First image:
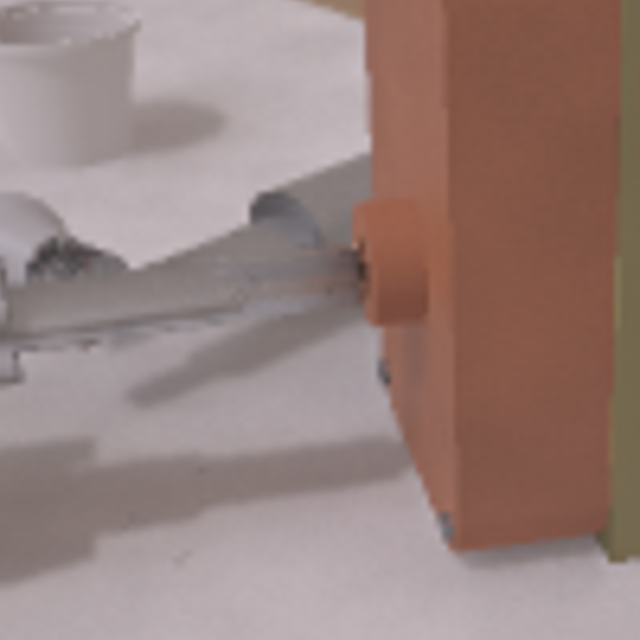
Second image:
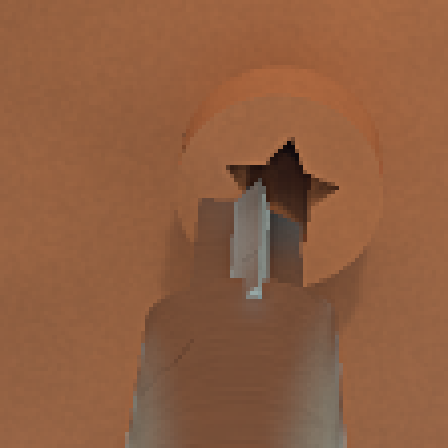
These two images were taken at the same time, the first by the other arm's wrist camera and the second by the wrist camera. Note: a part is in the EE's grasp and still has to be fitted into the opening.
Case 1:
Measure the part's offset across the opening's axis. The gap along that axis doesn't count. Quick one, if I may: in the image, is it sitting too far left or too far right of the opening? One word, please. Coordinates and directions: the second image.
left

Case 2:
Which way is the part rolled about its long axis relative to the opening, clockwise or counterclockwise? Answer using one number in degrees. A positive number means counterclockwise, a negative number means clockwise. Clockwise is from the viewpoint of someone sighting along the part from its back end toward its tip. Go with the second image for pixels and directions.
-6

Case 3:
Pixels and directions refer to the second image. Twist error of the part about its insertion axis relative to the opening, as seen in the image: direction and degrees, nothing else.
clockwise 6°

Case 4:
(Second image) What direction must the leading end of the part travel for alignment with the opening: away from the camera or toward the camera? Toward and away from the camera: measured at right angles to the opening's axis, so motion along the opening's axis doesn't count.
toward

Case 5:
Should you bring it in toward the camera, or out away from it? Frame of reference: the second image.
In toward the camera
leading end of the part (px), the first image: (356, 271)
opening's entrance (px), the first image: (363, 265)
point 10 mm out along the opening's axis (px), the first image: (293, 273)
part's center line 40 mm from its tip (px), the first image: (74, 310)
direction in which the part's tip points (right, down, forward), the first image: [0.97, -0.16, 0.19]
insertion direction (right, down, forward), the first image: [0.98, -0.13, 0.18]
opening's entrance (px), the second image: (279, 193)
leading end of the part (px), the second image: (245, 225)
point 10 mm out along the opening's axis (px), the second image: (275, 243)
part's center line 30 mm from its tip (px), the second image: (237, 409)
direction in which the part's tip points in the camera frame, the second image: [-0.04, -0.31, 0.95]
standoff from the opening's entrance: 0.6 mm
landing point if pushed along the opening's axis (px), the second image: (245, 222)
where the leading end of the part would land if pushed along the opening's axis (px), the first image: (360, 271)
